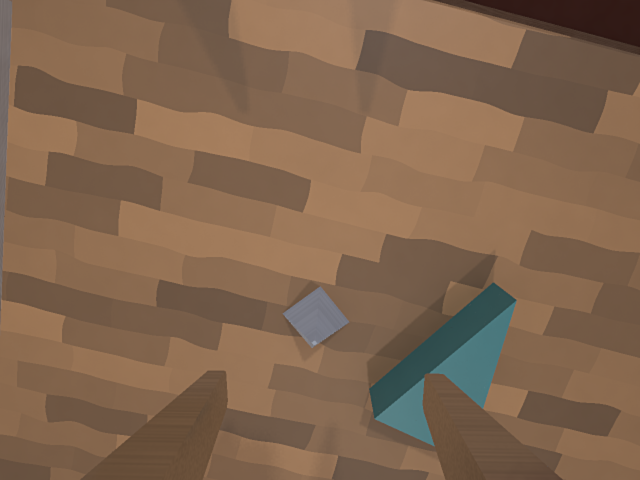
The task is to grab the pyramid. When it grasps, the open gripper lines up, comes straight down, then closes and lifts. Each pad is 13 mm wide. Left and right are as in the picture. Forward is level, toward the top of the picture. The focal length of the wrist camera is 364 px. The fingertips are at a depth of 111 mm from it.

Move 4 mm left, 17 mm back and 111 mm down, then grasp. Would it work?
No.
